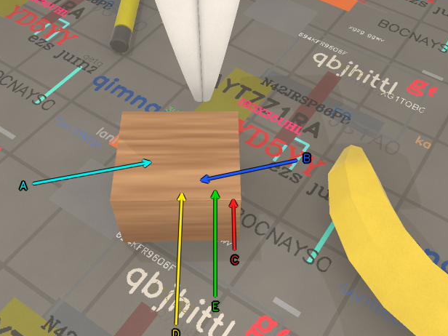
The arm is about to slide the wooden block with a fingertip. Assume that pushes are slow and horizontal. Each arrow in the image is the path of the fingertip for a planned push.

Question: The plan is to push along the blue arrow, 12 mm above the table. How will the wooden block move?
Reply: It slides along with almost no turn.
